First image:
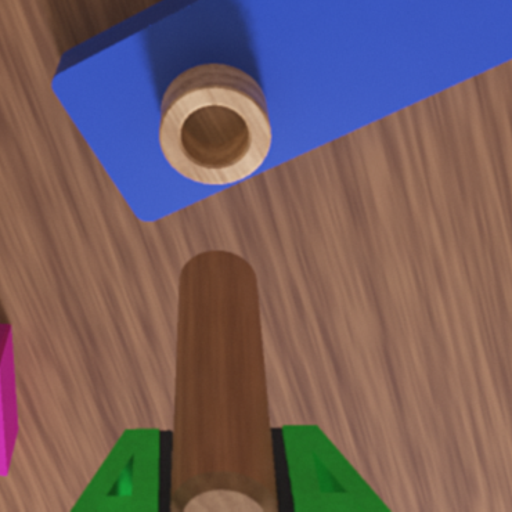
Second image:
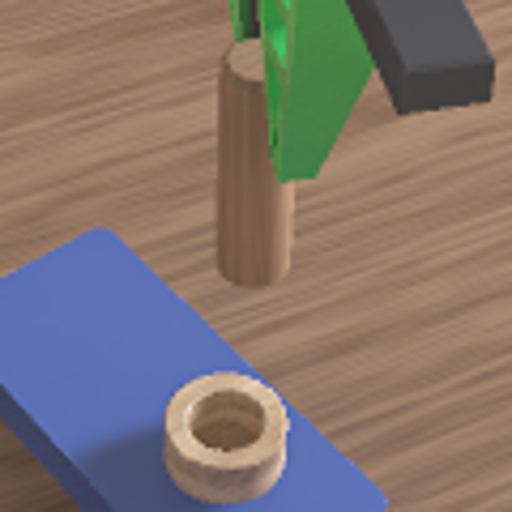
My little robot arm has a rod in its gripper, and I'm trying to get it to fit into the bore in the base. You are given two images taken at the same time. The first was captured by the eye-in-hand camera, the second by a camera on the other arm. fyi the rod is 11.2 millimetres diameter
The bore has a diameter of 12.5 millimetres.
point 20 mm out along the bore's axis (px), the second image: (227, 340)
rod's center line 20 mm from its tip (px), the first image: (220, 377)
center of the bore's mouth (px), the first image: (214, 136)
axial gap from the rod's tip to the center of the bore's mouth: 36 mm
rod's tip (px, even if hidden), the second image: (252, 266)
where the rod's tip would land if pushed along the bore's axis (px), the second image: (246, 416)
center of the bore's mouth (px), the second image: (225, 419)
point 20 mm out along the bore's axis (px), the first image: (216, 195)
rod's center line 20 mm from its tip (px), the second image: (256, 170)

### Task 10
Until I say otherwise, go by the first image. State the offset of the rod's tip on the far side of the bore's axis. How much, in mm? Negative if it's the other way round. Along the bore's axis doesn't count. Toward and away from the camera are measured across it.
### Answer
3
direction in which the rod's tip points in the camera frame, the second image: [-0.06, 0.72, 0.69]
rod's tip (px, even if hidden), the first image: (217, 277)
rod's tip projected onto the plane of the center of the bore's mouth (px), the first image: (214, 153)
